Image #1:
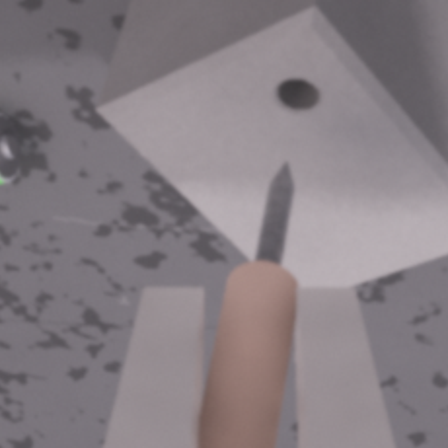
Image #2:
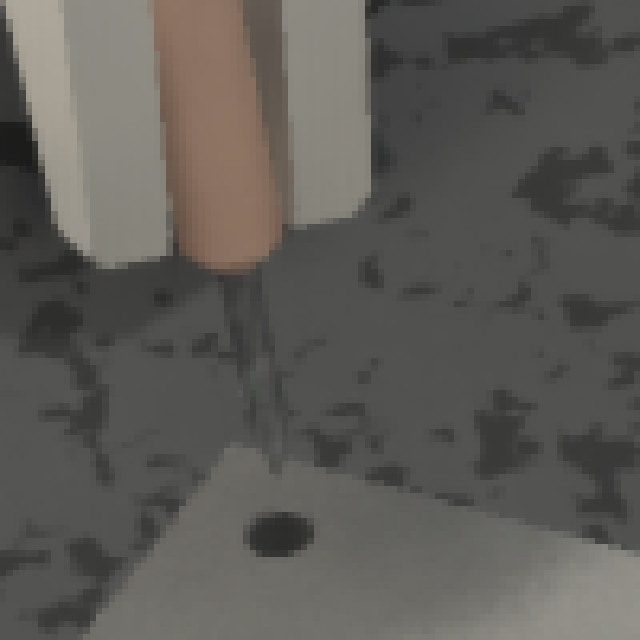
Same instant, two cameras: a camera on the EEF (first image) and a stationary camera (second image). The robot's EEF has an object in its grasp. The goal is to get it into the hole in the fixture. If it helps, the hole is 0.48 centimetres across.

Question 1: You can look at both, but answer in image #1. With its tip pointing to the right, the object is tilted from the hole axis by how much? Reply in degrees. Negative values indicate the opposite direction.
-1
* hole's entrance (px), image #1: [297, 96]
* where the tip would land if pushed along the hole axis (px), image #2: [293, 552]
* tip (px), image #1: [286, 162]
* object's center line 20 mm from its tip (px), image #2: [231, 237]
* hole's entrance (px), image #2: [279, 531]
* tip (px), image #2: [278, 475]
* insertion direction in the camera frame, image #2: [0.01, 0.68, 0.73]
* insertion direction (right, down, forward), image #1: [0.17, -0.80, 0.57]
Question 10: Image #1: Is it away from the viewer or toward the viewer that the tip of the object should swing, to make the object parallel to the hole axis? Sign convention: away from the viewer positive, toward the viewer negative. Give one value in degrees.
-8
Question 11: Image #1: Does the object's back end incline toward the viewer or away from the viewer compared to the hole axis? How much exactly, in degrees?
8° toward
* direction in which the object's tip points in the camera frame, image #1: [0.13, -0.72, 0.69]
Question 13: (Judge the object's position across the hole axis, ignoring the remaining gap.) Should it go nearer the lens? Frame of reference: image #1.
Yes
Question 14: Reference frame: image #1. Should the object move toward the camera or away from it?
toward
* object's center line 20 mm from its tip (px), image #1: [263, 288]
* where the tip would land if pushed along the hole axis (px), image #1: [297, 113]
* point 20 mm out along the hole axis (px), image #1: [268, 233]
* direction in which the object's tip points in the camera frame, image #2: [0.05, 0.78, 0.63]
